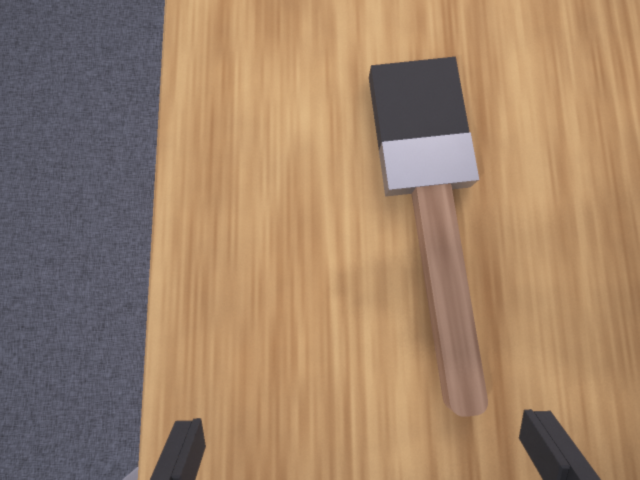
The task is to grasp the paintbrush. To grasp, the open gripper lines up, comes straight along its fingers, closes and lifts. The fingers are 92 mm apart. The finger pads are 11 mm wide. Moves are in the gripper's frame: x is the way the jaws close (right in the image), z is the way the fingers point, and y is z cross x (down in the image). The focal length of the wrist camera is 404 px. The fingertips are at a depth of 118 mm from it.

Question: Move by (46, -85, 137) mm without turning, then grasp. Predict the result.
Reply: It's held firmly, and lifts cleanly.

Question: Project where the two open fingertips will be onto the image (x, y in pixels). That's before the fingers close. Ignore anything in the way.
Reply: (336, 105) and (507, 100)

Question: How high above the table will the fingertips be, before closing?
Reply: 11 mm
